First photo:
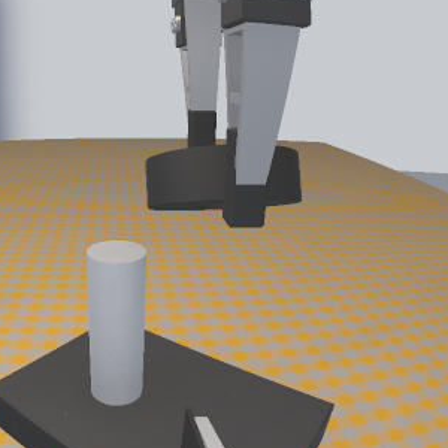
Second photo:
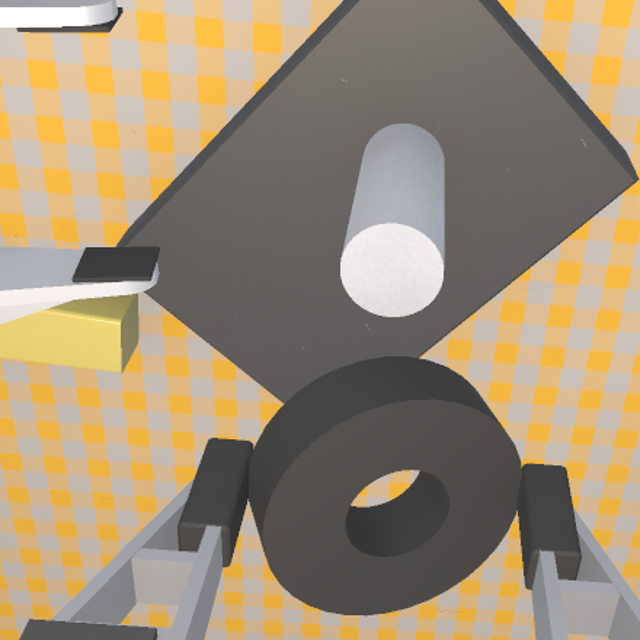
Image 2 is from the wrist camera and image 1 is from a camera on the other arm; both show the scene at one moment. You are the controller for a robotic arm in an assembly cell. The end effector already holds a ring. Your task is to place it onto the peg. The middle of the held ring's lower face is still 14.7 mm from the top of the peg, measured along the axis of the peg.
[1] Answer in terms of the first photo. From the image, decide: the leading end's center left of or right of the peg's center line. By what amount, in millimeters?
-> Right, 33.0 mm

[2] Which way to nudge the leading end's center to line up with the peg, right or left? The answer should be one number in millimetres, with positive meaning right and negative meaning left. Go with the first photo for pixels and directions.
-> -33.0

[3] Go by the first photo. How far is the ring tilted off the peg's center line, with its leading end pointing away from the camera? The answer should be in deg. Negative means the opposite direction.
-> -20

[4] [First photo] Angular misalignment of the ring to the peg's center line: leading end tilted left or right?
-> Right

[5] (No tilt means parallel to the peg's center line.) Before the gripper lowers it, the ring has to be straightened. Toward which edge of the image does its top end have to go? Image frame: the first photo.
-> Right
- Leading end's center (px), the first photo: (224, 205)
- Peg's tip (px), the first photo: (116, 251)
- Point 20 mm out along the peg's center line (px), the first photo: (116, 188)
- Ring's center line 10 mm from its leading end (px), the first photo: (222, 173)
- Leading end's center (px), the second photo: (374, 466)
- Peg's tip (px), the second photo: (392, 271)
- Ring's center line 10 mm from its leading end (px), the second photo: (390, 498)
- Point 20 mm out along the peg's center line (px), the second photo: (386, 326)
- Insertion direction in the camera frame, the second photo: [0.01, -0.56, 0.83]
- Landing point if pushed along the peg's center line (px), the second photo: (379, 420)
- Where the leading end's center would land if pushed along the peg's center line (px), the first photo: (221, 250)
